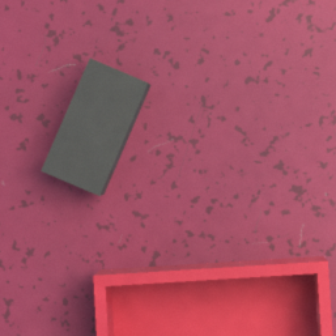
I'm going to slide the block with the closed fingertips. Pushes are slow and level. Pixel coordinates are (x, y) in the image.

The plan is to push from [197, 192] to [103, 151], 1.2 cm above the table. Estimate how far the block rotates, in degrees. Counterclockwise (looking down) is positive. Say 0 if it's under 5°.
-18
